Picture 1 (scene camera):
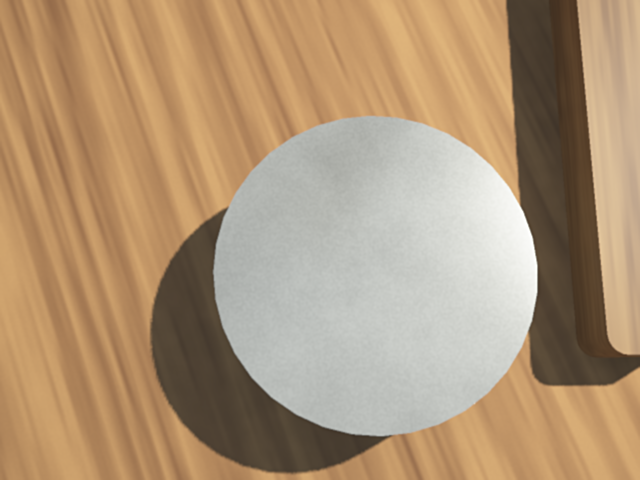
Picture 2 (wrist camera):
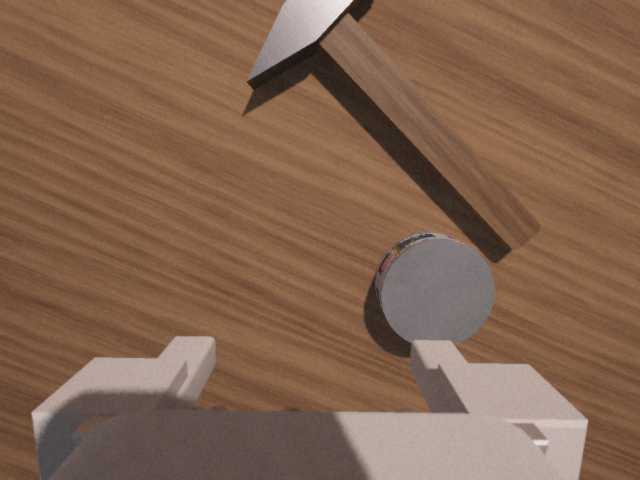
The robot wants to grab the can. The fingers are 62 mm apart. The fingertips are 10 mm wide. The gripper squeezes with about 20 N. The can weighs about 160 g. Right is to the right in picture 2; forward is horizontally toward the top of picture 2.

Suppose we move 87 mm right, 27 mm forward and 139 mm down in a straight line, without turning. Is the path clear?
Yes.
